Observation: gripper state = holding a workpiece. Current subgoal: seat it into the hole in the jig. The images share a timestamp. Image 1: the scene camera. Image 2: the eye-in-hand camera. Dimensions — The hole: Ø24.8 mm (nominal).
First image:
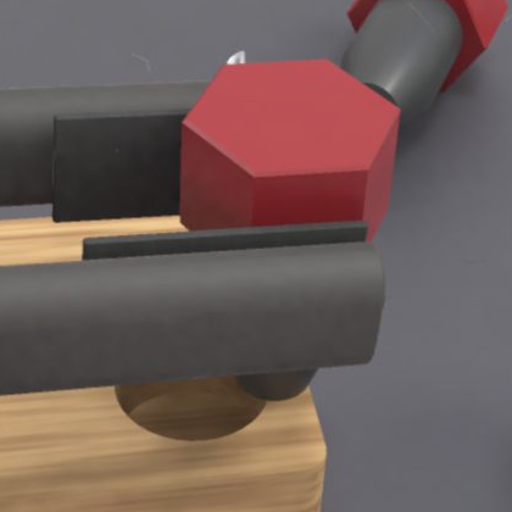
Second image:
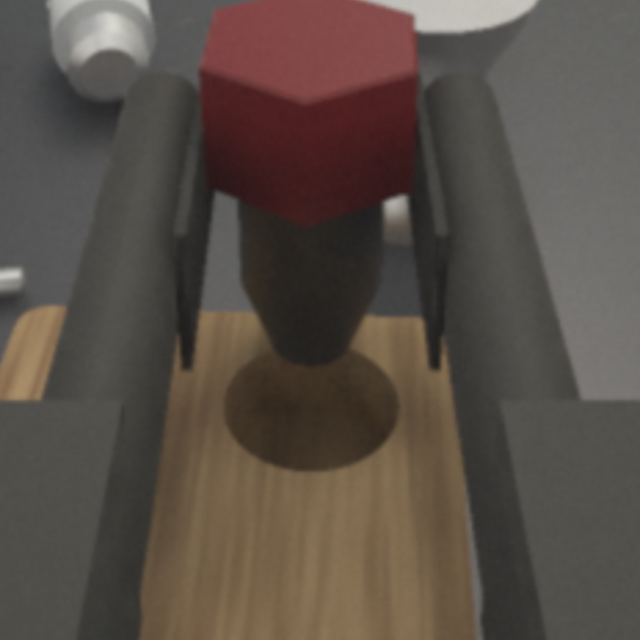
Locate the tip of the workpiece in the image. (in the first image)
(272, 374)
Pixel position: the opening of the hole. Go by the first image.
(192, 385)
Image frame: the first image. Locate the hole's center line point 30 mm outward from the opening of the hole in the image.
(197, 239)
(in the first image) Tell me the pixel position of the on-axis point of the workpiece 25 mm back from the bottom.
(282, 255)
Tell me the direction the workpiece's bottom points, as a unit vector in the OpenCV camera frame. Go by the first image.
[-0.07, 0.75, 0.66]
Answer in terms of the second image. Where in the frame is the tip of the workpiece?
(311, 337)
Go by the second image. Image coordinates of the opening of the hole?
(311, 403)
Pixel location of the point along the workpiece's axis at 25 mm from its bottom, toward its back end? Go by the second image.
(311, 201)
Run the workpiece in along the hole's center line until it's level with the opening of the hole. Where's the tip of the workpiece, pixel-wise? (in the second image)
(311, 338)
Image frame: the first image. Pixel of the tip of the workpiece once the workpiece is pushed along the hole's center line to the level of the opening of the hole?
(272, 375)
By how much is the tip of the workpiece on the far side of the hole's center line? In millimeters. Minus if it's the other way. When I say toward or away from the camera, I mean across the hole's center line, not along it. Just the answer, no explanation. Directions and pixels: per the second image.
13.3
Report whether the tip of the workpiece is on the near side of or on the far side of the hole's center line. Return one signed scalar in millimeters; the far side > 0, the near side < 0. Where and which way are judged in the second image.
13.3
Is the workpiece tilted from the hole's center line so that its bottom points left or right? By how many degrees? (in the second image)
0°
